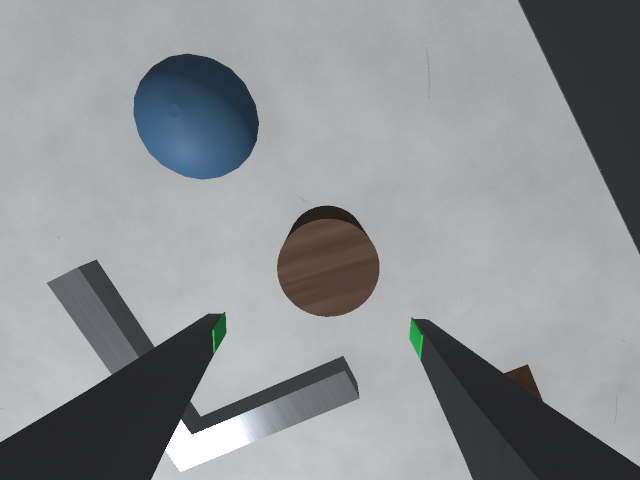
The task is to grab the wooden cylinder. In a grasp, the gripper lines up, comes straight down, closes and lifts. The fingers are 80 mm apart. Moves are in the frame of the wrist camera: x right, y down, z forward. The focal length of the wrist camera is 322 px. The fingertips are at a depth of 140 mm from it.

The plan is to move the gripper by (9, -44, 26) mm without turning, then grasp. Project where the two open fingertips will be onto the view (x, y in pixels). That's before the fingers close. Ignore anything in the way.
(258, 224) and (413, 229)

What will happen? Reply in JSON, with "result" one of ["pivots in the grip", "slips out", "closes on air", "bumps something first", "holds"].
{"result": "holds"}

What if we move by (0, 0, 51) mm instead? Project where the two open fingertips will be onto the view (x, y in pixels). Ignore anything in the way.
(251, 300) and (385, 304)

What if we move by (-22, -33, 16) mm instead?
(189, 245) and (354, 250)
